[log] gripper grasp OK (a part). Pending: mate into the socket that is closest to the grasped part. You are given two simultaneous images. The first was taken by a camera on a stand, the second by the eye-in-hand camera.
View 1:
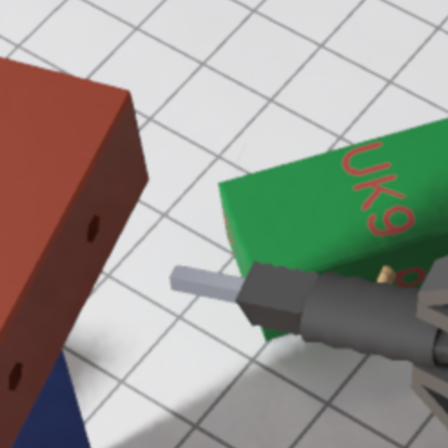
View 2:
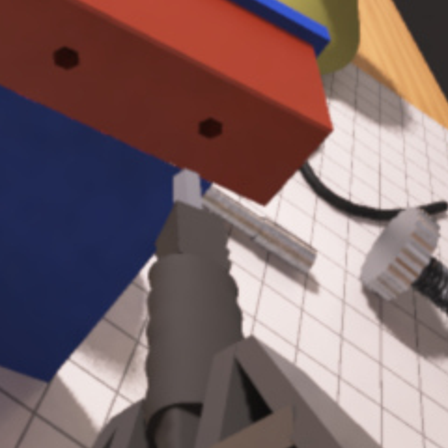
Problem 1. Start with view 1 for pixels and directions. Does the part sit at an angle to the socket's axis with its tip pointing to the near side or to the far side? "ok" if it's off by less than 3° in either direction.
far side
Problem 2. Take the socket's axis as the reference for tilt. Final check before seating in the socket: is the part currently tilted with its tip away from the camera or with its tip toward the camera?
It is tilted with its tip 14° away from the camera.
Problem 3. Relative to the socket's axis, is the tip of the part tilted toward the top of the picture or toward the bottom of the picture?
down
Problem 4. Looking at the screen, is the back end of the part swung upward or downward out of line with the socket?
upward
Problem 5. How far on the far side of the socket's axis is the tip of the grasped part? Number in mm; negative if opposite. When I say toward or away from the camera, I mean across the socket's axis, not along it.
-2
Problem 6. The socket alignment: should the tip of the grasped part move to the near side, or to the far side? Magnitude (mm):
far side, 2 mm
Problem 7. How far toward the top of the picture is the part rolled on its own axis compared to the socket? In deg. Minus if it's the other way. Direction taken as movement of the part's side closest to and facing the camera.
-6
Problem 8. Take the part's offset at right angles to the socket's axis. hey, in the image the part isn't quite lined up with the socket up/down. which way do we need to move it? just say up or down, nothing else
up
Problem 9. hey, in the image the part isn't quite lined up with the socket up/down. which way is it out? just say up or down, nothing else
down
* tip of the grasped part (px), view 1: (176, 277)
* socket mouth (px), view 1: (93, 228)
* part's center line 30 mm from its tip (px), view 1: (373, 317)
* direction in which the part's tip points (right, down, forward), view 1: [-0.89, -0.18, 0.41]
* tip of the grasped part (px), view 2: (186, 180)
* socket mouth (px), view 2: (210, 128)
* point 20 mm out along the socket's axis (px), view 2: (211, 227)
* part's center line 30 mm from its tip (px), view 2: (197, 340)
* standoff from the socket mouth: 14 mm
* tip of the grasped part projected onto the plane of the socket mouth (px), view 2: (188, 117)
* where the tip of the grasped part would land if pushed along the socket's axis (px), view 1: (81, 251)
